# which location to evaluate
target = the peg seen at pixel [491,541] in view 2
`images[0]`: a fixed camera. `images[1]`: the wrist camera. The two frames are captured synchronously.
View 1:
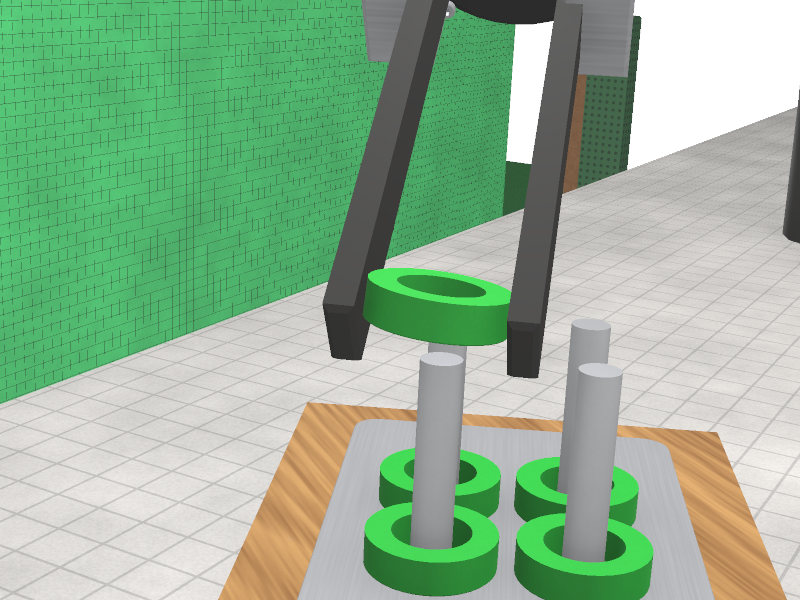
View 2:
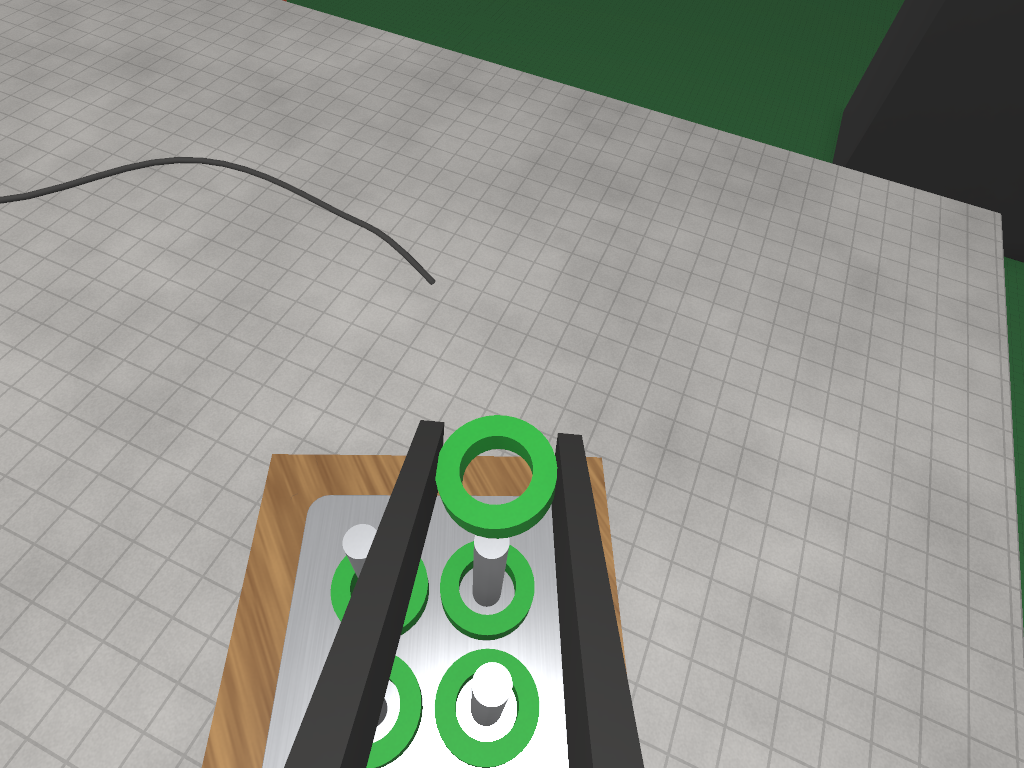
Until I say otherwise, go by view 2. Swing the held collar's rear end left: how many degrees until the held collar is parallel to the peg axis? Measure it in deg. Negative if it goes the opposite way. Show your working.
Lower end at [497, 481]
10 mm back along its center line: [495, 464]
If it were straight, that would be at [499, 462]
The difference has a component of 3.9 px left
At about 4.54 px/mm, that's 3.9 / 4.54 = 0.9 mm
Its rear end leans asin(0.9 / 10) = 5° that way, so its lower end points right
=> -5
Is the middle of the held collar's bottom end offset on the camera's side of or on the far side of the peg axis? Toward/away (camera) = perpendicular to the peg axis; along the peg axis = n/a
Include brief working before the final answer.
View 2: lower end at [497, 481], peg at [491, 541]
View 1: lower end at [435, 324], peg at [441, 358]
Let g be the gap along the axis, d the offset away from view 2's camera, and s the offset to the right in view 2
s ≈ 0.0 mm
In view 2 it looks 13.6 mm out along the axis: 0.33 g + 0.94 d = 13.6
In view 1 it looks 6.2 mm out along the axis: 0.95 g - 0.31 d + 0.04 s = 6.2
Solving: g = 10.1 mm, d = 10.9 mm
=> far side
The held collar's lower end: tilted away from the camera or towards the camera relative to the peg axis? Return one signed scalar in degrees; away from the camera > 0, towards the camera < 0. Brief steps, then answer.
If it were straight, the held collar would be seen about 25° from end-on
It's seen about 22° from end-on
Its rear end leans 25 - 22 = 3° towards the camera, so its lower end points away from the camera
=> 3
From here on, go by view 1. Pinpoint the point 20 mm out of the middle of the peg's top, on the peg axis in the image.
[447, 259]
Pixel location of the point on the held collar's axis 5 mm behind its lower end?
[439, 298]
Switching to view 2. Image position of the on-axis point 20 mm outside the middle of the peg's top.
[495, 508]
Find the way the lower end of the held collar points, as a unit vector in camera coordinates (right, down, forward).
[0.03, 0.51, 0.86]
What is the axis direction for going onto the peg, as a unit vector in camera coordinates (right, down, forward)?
[-0.06, 0.56, 0.83]
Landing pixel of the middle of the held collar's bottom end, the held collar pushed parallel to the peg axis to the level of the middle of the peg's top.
[496, 498]
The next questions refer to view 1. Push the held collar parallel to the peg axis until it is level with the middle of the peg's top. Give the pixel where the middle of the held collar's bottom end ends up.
[432, 376]
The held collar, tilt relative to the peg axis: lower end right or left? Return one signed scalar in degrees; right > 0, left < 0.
-5
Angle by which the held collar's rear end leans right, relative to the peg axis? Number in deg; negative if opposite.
5
